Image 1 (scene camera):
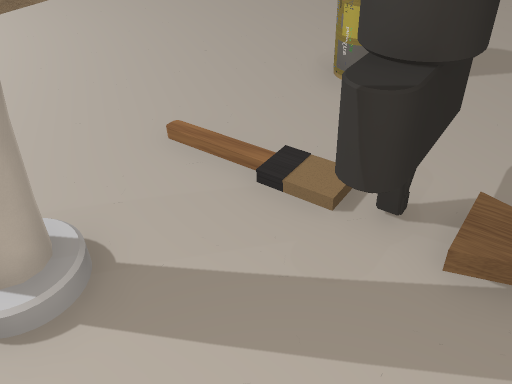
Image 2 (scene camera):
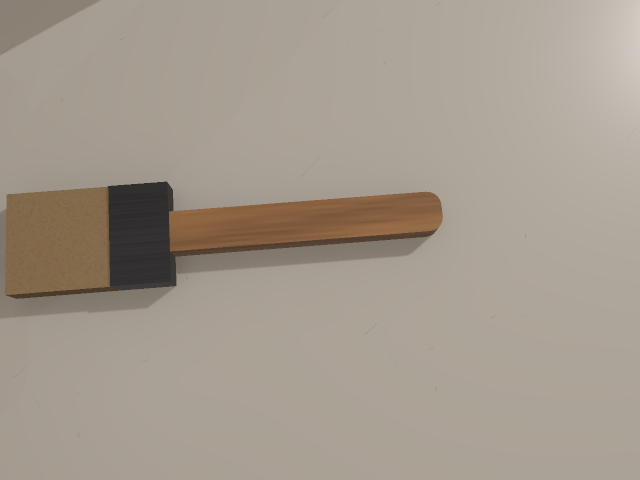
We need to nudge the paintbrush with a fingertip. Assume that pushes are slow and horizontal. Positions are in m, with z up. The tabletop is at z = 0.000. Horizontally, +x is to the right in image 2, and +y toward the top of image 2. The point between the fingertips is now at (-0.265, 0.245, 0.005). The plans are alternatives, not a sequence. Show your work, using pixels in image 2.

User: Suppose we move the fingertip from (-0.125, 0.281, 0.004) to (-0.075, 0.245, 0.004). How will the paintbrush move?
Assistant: Center of mass: (182, 233)
Path: (246, 177) to (356, 254)
Looking along the push, its line passes 0.038 m left of the center of mass.
Pushing on the left turns it clockwise.
Answer: It slides, and turns clockwise by about 15° (seen from above).

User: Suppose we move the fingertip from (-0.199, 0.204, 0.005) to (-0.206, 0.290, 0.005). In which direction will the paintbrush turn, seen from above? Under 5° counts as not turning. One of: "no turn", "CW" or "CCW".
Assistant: Center of mass: (182, 233)
Path: (70, 346) to (69, 157)
Looking along the push, its line passes 0.050 m left of the center of mass.
Pushing on the left turns it clockwise.
Answer: CW

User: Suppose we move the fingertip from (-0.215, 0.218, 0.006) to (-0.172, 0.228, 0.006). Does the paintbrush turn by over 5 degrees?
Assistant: Center of mass: (182, 233)
Path: (33, 314) to (135, 291)
Looking along the push, its line passes 0.021 m right of the center of mass.
The fingertip meets that side 82° from head-on, so it slides along it, and the force ends up near the center of mass.
Answer: No

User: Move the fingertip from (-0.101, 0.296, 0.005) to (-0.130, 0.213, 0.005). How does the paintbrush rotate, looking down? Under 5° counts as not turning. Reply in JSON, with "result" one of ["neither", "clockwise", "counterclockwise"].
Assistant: Center of mass: (182, 233)
Path: (298, 145) to (231, 325)
Looking along the push, its line passes 0.035 m left of the center of mass.
Pushing on the left turns it clockwise.
Answer: {"result": "clockwise"}

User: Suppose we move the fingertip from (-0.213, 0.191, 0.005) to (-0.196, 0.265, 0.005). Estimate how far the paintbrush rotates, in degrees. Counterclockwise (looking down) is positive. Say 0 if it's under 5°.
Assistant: Center of mass: (182, 233)
Path: (33, 378) to (86, 209)
Looking along the push, its line passes 0.046 m left of the center of mass.
Pushing on the left turns it clockwise.
Answer: -21
